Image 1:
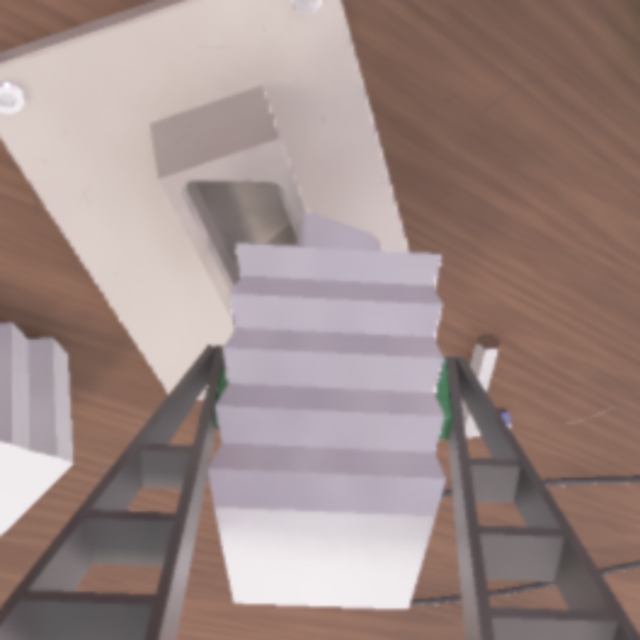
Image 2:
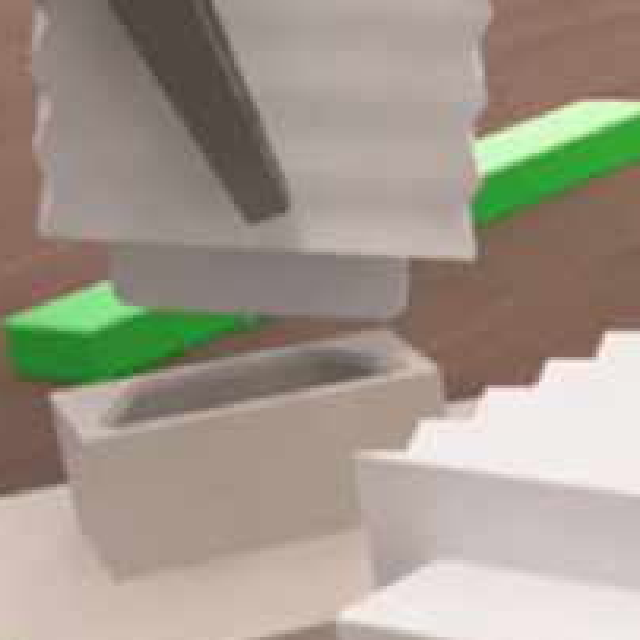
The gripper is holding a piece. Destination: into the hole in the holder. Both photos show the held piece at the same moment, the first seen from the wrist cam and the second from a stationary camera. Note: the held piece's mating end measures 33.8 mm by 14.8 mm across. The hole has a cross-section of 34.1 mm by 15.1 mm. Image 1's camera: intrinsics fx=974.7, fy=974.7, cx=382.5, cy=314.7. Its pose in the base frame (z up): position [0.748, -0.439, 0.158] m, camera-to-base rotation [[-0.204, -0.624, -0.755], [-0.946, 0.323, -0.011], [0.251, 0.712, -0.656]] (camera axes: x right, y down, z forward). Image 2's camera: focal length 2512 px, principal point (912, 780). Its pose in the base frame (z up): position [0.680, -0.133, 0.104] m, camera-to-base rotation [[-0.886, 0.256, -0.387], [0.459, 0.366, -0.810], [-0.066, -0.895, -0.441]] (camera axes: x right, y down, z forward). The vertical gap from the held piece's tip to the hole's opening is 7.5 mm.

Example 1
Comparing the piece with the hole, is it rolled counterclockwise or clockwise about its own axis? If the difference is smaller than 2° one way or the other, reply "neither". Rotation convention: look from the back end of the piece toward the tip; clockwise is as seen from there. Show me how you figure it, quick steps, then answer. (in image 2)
Across its tip, its midline runs from (122, 277) to (392, 290)
Matched to the hole, that would run from (126, 294) to (386, 274)
So it's rolled about 15° clockwise
Answer: Clockwise

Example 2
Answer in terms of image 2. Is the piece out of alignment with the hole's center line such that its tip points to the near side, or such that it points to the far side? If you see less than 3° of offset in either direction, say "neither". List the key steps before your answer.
If it were straight, the piece would be seen about 76° from end-on
It's seen about 61° from end-on
Its back end leans 76 - 61 = 15° to the near side, so its tip points to the far side
Answer: Far side

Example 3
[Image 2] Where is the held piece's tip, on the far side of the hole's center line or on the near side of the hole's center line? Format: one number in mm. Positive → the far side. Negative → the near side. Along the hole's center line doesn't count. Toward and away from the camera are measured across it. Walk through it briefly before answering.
Image 2: tip at (259, 284), hole at (243, 381)
Image 1: tip at (338, 267), hole at (254, 239)
Let g be the gap along the axis, d the offset away from image 2's camera, and s the offset to the right in image 2
s ≈ 3.8 mm
In image 2 it looks 11.1 mm out along the axis: 0.96 g + 0.27 d = 11.1
In image 1 it looks 14.1 mm across the axis (right is positive): 1.0 d - 0.07 s = 14.1
Solving: g = 7.5 mm, d = 14.4 mm
Answer: 14.4

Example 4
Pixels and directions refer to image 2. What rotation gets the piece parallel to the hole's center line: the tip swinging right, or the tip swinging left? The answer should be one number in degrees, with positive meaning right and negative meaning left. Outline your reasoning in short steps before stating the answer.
Tip at (259, 284)
30 mm back along its center line: (261, 47)
If it were straight, that would be at (212, 27)
The difference has a component of 43.9 px right
At about 8.97 px/mm, that's 43.9 / 8.97 = 4.9 mm
Its back end leans asin(4.9 / 30) = 9° that way, so its tip points left
Answer: 9

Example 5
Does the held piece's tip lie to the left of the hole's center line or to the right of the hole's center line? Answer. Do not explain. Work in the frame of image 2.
Right

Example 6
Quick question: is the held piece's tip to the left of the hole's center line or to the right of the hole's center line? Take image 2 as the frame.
Right

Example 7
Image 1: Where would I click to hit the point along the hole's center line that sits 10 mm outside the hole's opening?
(263, 276)

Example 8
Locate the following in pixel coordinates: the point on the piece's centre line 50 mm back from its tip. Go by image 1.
(325, 520)

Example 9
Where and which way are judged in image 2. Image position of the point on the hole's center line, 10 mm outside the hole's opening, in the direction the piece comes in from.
(227, 297)

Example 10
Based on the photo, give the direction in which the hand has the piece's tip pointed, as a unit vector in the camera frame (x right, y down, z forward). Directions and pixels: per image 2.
[-0.17, 0.77, 0.62]

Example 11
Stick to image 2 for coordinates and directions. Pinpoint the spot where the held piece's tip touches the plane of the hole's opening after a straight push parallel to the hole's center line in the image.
(270, 344)

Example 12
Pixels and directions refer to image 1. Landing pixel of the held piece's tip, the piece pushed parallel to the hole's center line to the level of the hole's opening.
(330, 240)
